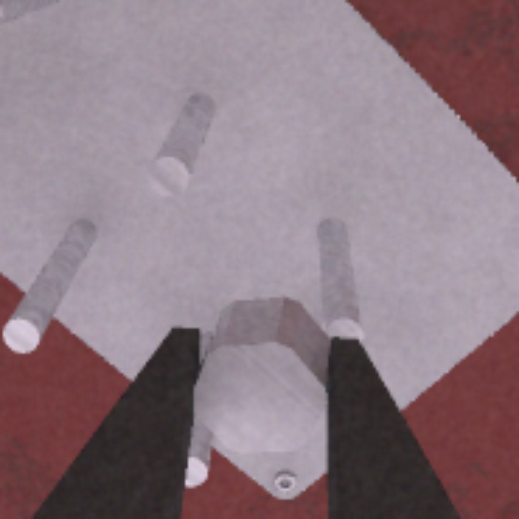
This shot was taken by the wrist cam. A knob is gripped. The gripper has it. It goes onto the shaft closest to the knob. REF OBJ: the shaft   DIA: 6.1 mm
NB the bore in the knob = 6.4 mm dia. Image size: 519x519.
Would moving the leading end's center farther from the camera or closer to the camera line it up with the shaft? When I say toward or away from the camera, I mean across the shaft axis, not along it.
Farther

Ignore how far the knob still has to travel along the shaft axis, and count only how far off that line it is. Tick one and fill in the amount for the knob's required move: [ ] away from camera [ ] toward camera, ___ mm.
Away from camera, 1.5 mm

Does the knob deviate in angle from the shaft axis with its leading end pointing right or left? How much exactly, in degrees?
Right, 5°

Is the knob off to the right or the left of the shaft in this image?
The left

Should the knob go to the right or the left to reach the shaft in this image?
The right
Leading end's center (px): (268, 349)
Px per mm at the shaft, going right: 6.4
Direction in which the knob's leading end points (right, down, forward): [0.08, -0.53, 0.84]
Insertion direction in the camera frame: [0.00, -0.49, 0.87]
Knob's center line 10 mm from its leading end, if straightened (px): (267, 382)
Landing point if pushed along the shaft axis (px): (270, 329)
